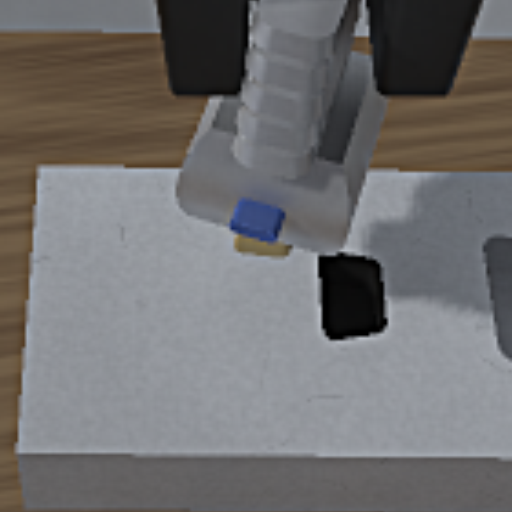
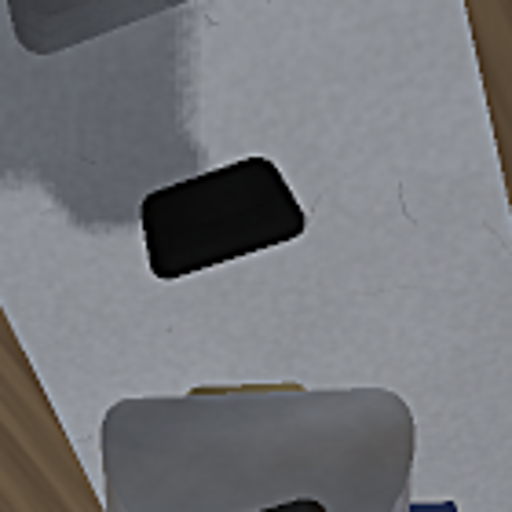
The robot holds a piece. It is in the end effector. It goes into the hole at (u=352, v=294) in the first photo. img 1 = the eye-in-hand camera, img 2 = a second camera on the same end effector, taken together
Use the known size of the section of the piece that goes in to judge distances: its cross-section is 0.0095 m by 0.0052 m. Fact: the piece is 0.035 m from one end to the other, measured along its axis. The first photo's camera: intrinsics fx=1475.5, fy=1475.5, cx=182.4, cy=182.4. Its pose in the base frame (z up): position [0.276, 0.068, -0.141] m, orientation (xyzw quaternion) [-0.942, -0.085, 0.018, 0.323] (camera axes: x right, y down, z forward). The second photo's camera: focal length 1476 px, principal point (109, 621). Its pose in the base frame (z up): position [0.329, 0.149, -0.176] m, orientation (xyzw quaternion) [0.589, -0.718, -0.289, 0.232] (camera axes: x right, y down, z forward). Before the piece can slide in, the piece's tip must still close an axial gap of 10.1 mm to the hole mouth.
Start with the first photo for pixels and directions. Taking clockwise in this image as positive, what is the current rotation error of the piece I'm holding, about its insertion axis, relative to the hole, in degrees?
+18°
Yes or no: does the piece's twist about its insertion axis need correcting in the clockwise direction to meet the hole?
No
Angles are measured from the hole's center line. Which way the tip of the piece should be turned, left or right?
It should be turned to the right.
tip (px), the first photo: (271, 221)
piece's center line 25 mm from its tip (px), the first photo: (304, 42)
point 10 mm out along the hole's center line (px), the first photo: (364, 236)
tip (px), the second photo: (245, 417)
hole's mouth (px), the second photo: (217, 217)
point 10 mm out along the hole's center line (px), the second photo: (225, 298)
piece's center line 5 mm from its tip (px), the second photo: (249, 462)
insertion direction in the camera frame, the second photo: [0.01, -0.69, 0.73]
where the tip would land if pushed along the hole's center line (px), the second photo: (236, 331)
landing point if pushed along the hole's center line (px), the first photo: (264, 281)
